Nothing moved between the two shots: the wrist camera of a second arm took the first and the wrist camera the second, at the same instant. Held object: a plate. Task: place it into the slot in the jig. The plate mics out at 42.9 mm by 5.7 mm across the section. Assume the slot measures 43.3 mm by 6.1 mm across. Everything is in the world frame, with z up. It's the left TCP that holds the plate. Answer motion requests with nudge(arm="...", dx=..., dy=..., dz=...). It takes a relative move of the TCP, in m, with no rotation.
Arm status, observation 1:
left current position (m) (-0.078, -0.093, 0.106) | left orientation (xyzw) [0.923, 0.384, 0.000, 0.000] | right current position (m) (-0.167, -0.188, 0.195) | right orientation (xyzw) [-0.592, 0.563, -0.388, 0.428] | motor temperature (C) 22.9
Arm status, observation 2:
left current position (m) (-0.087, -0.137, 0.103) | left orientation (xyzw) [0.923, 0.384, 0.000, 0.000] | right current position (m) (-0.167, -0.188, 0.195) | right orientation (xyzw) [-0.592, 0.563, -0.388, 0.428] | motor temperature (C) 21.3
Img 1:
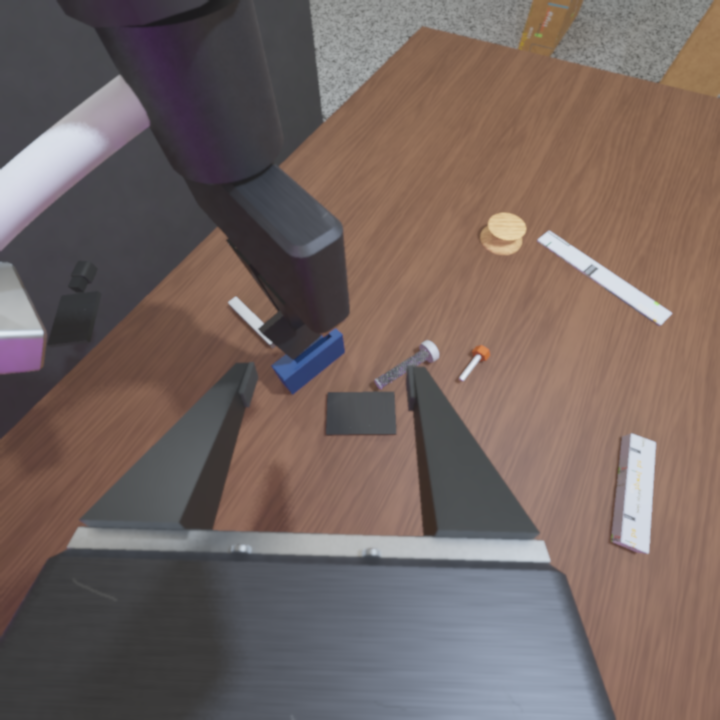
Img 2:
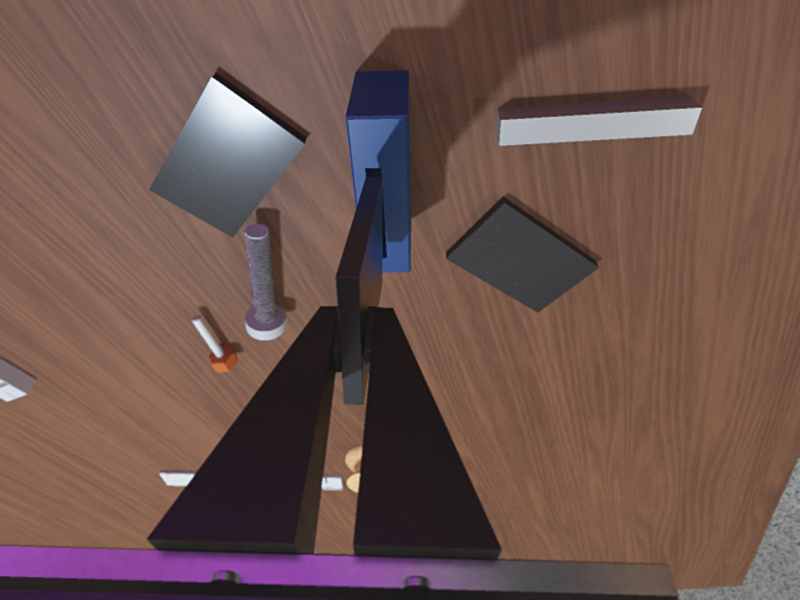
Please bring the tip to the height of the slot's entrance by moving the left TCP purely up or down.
nudge(arm="left", dx=0.000, dy=0.000, dz=-0.013)

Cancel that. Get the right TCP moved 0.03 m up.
nudge(arm="right", dx=0.000, dy=0.000, dz=0.030)
